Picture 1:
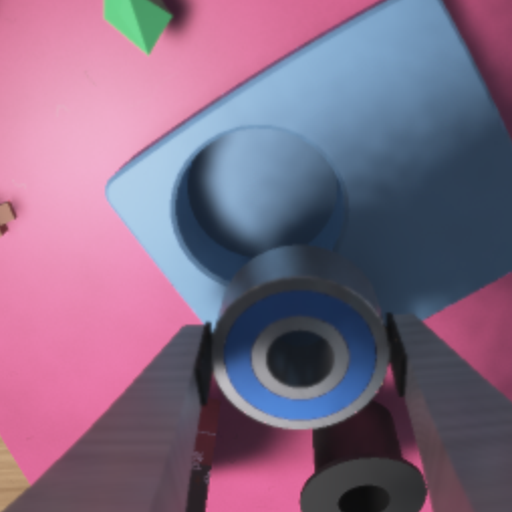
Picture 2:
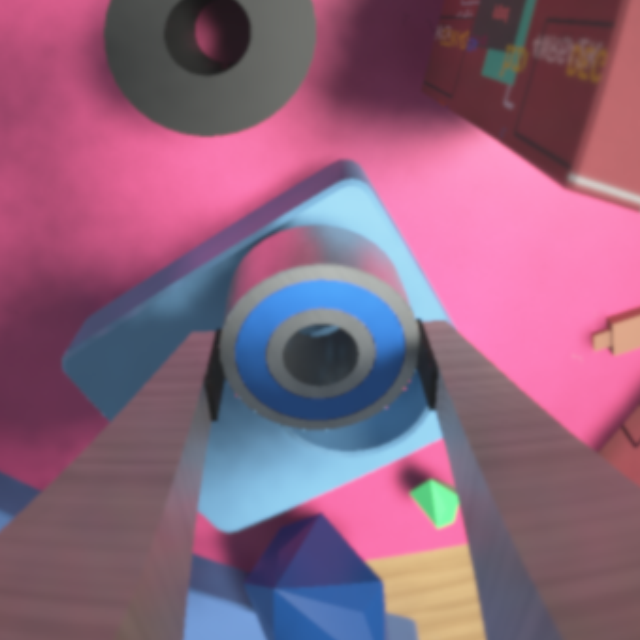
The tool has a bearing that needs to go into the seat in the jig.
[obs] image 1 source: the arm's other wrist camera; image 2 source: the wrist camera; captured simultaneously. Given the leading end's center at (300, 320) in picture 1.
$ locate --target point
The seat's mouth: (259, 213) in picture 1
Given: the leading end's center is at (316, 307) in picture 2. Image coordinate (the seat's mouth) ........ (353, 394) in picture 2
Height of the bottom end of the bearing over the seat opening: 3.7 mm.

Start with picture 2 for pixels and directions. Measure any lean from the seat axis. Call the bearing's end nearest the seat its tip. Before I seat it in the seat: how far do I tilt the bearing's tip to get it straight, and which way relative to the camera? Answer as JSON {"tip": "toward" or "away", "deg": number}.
{"tip": "away", "deg": 3}
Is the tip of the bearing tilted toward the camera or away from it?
toward
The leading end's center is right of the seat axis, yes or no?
No
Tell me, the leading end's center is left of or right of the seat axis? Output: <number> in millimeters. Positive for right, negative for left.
-6.6
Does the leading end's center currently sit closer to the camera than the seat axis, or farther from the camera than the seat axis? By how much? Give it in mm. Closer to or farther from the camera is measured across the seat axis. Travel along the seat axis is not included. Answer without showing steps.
26.3 mm closer
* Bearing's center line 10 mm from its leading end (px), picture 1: (300, 341)
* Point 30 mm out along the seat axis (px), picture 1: (252, 271)
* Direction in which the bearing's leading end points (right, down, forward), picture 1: [0.02, -0.42, 0.91]
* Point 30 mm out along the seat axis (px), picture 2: (364, 480)
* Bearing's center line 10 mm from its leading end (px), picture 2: (318, 332)
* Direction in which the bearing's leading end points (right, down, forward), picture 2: [-0.04, -0.49, 0.87]
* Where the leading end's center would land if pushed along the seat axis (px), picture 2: (315, 299)
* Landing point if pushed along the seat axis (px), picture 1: (299, 312)
